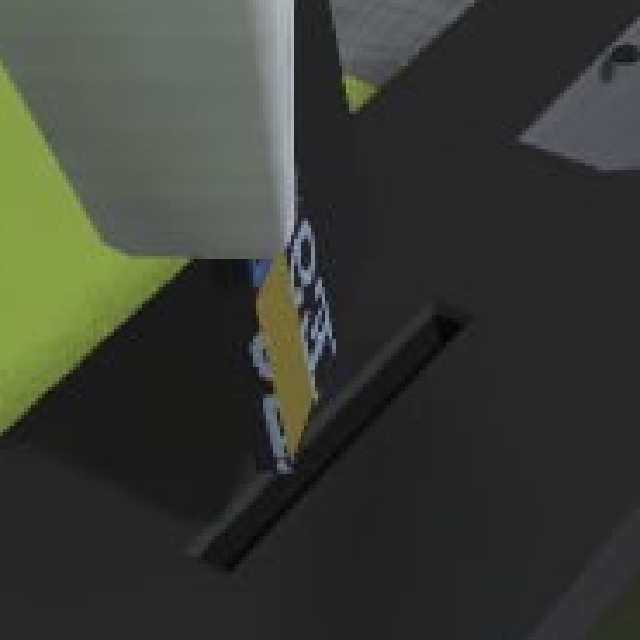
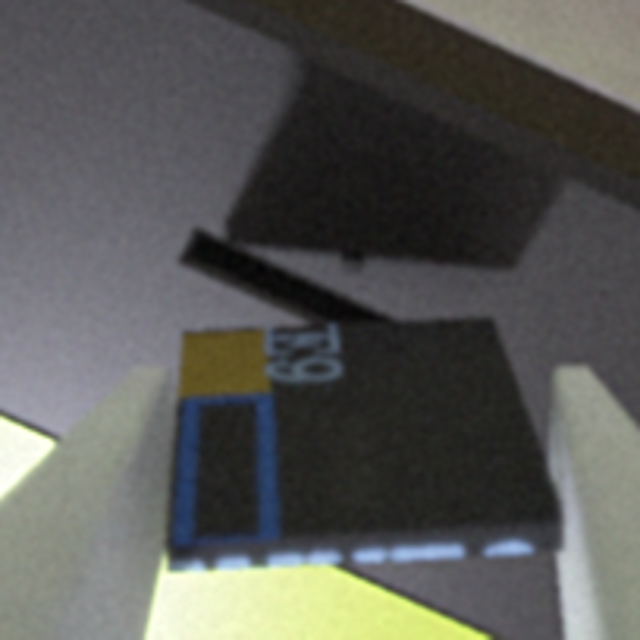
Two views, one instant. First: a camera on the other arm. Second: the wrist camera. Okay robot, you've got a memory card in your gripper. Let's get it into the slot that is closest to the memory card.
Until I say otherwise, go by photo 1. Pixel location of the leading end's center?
[319, 348]
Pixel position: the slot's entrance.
[336, 428]
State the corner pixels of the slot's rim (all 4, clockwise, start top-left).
[433, 306], [463, 317], [227, 564], [196, 550]
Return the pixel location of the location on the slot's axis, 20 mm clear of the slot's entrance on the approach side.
[292, 179]
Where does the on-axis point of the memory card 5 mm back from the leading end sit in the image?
[305, 281]
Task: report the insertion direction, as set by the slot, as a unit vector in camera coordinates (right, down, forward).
[0.06, 0.82, 0.57]
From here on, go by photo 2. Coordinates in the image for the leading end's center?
[338, 335]
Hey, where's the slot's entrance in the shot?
[329, 309]
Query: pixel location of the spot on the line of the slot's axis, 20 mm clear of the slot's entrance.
[312, 436]
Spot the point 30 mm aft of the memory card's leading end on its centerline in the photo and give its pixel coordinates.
[366, 530]
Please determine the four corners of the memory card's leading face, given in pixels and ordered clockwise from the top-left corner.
[182, 330], [492, 315], [492, 341], [183, 356]
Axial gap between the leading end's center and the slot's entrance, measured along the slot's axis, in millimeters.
6 mm
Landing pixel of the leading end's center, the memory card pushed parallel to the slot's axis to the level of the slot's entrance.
[342, 303]
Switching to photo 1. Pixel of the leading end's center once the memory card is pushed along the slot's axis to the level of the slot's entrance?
[331, 415]
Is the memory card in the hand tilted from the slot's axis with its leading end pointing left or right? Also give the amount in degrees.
right, 1 degree
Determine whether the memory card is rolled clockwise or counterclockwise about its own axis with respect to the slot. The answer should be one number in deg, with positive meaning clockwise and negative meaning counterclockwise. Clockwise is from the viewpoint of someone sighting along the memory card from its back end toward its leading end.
-26
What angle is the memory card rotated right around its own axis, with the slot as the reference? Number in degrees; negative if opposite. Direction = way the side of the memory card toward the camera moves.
26
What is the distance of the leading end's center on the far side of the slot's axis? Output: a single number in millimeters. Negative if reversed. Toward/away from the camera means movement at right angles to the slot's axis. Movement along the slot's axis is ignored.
1
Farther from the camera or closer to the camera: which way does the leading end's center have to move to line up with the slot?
closer
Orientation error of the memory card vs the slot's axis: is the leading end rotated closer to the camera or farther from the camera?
closer
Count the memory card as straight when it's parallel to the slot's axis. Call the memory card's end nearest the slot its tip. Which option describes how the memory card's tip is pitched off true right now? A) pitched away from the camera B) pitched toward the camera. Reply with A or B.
B
